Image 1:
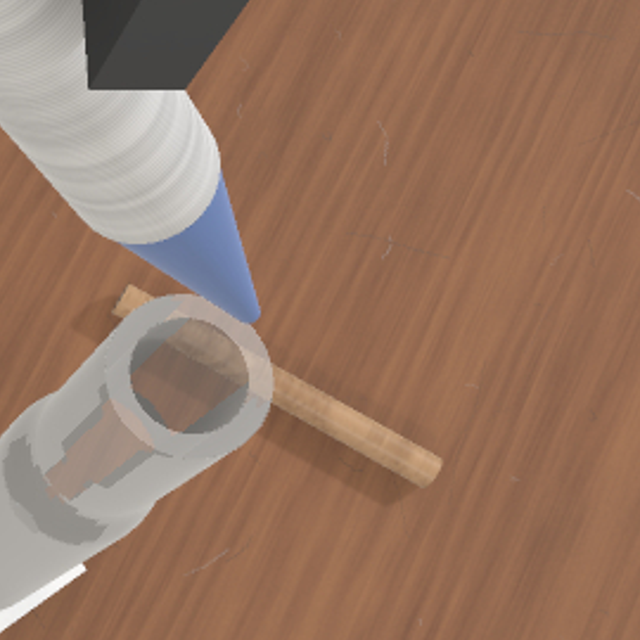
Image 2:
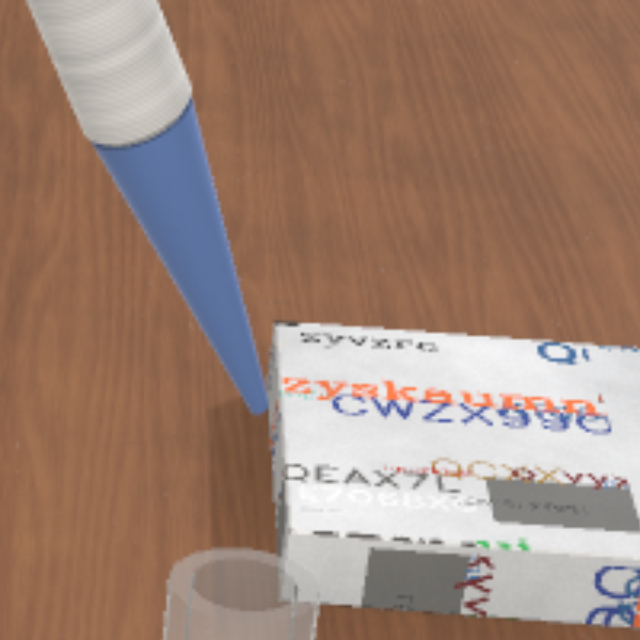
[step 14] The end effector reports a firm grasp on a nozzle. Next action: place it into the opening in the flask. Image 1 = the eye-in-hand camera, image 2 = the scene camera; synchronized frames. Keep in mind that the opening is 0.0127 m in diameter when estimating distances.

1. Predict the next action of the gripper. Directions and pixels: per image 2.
Tilt the nozzle's back end 24° right and 14° to the far side, pivoting on its tip. Shift the nozzle 1 mm right and 1 mm to the near side. Then guide it straight in.
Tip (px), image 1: [248, 312]
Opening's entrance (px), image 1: [189, 375]
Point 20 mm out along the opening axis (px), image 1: [242, 330]
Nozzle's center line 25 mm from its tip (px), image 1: [188, 232]
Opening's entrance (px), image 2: [244, 584]
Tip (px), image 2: [260, 407]
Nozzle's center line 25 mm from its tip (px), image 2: [186, 229]
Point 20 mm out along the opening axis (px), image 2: [263, 430]
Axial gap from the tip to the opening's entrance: 22 mm
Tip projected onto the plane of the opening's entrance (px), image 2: [239, 580]
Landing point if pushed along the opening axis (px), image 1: [188, 364]
